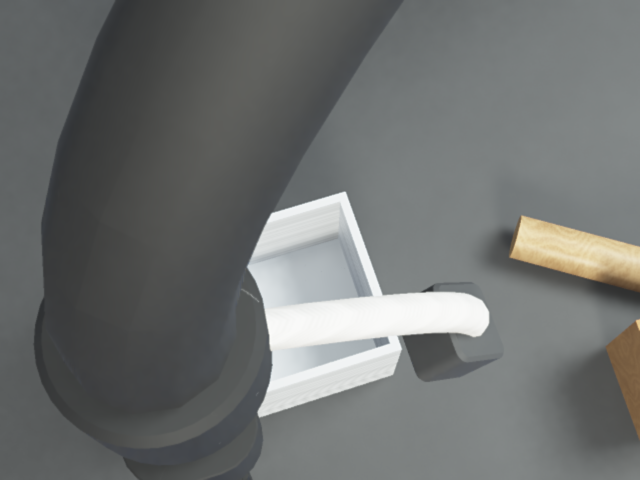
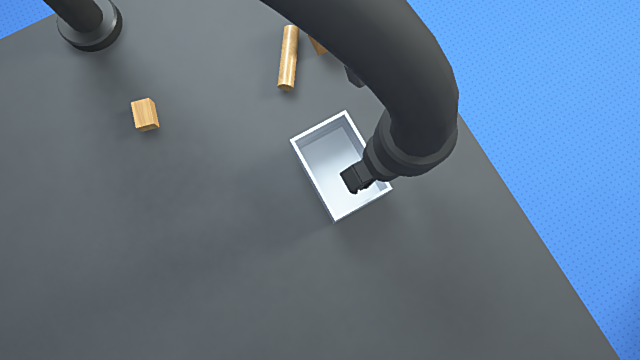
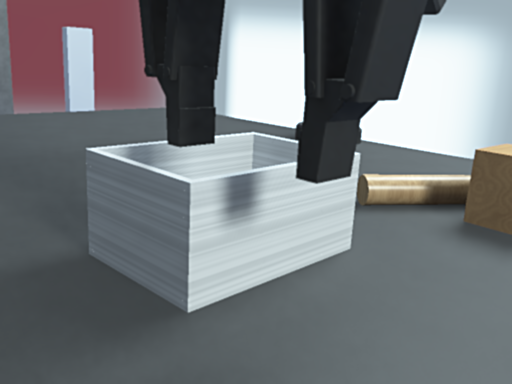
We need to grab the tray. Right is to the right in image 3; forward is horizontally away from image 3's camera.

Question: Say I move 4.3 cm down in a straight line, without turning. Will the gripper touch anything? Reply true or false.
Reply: false
